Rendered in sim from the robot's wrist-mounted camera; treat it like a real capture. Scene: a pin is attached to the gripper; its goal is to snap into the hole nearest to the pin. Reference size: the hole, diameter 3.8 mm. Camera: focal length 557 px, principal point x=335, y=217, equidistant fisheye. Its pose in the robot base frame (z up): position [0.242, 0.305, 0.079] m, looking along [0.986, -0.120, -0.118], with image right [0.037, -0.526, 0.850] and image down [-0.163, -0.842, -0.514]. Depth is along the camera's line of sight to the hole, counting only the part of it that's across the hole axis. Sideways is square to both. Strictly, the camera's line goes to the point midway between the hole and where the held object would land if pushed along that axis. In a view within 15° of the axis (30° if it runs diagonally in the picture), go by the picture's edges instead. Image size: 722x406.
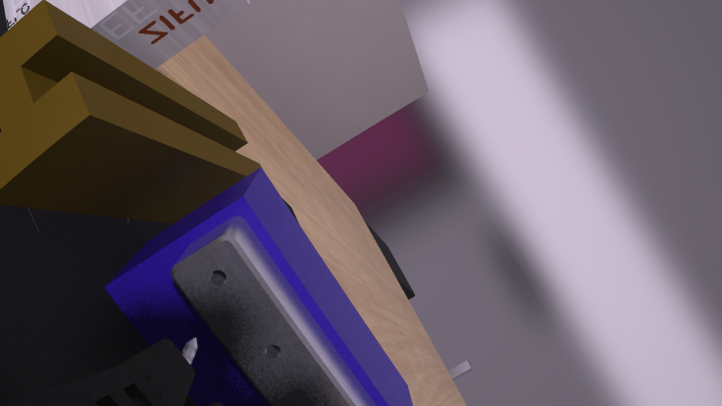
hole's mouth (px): x=218, y=277
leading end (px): x=195, y=338
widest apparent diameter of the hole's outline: 17 px
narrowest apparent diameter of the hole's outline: 15 px
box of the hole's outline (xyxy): [210, 270, 226, 285]
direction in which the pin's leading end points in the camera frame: [-0.02, -0.26, 0.97]
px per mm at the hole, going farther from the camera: 4.1
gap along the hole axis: 31.2 mm
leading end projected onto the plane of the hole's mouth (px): x=224, y=274
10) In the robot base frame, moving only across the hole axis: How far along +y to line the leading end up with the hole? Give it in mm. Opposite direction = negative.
0.0
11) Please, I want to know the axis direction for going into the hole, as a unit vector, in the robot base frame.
[0.99, 0.11, 0.00]
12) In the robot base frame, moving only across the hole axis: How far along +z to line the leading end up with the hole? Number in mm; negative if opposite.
-1.7
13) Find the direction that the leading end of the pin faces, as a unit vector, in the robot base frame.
[0.99, 0.11, 0.00]
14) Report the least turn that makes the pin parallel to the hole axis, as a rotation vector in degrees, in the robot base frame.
[0, 0, 0]
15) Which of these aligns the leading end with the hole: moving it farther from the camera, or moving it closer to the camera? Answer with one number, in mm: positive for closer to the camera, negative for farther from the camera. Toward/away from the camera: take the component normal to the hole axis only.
-1.4
